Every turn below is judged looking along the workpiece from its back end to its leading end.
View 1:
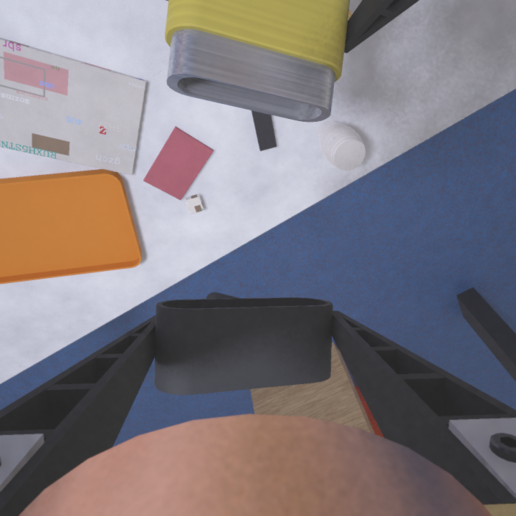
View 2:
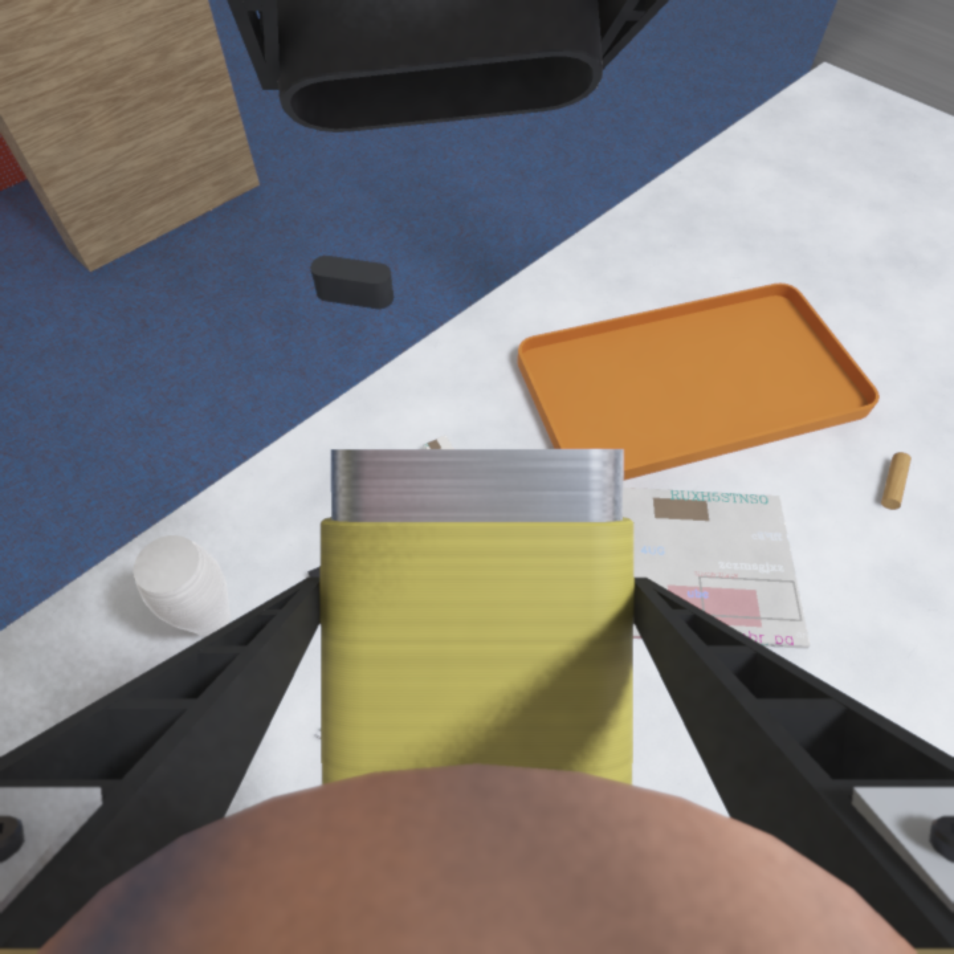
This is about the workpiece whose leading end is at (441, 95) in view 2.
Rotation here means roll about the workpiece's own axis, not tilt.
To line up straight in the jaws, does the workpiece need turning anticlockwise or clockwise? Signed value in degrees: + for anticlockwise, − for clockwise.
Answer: +17
